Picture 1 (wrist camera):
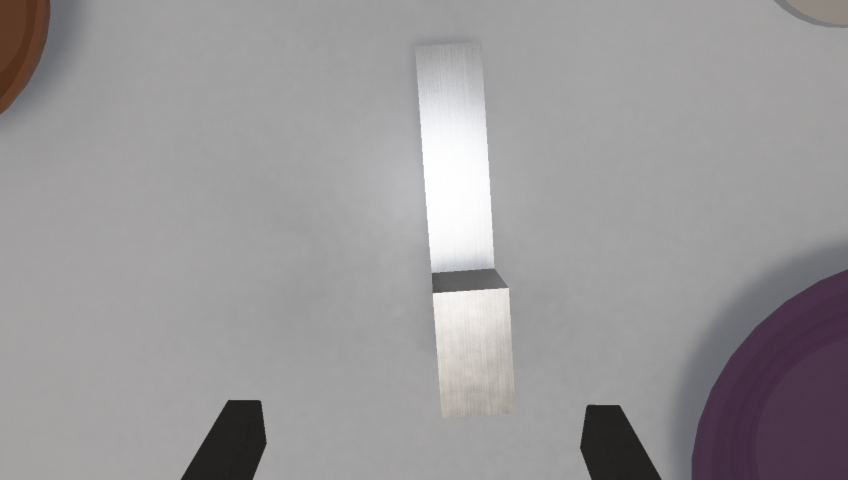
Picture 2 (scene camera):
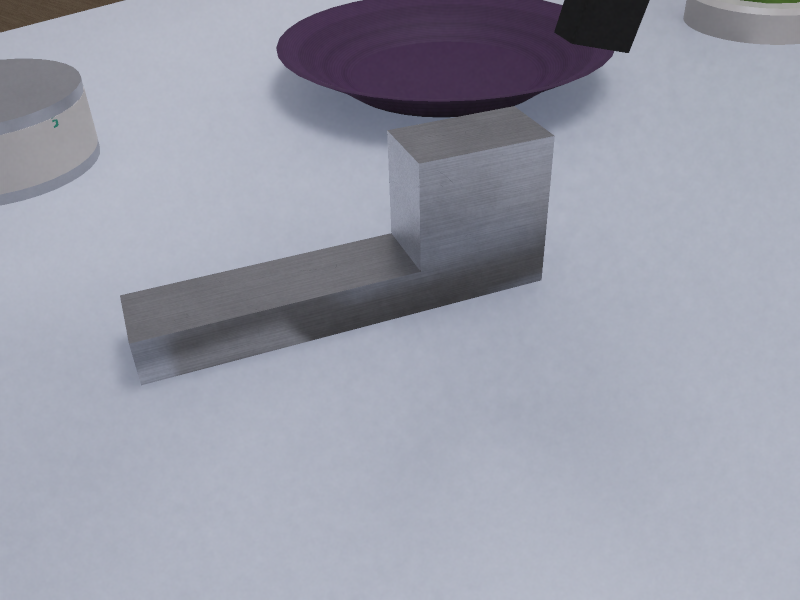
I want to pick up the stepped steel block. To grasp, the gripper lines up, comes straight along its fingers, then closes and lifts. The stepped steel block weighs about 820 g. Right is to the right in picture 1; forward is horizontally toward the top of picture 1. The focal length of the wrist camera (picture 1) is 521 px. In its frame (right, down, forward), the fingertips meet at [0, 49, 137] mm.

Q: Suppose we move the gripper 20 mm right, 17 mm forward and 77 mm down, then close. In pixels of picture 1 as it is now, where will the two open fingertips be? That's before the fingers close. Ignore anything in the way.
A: [370, 293] and [578, 296]

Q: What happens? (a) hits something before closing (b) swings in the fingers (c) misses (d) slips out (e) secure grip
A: e

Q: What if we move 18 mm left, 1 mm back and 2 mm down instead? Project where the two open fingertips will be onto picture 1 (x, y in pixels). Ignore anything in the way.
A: [198, 421] and [512, 426]
